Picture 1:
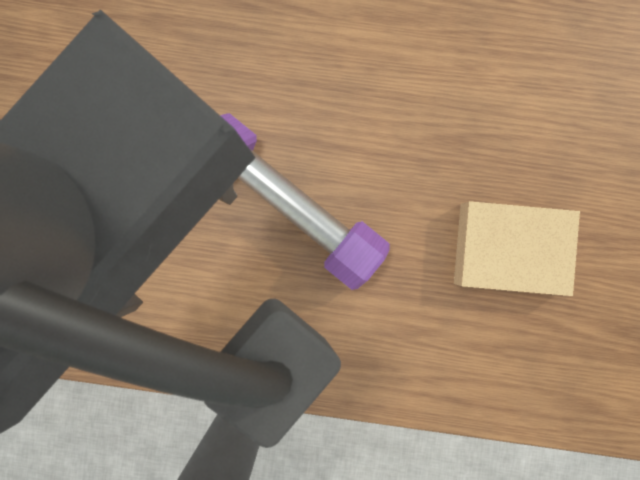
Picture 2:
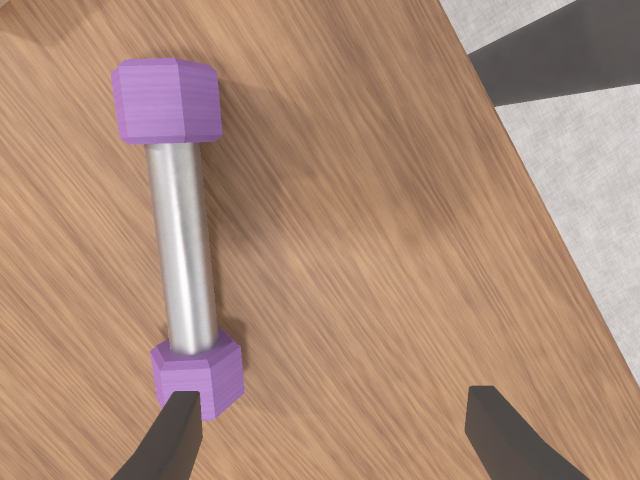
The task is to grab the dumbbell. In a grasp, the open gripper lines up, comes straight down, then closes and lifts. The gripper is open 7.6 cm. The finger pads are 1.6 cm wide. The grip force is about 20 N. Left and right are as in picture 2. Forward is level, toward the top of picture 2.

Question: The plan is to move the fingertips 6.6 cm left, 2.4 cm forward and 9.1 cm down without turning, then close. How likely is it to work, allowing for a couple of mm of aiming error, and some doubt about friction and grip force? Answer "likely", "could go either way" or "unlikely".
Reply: could go either way
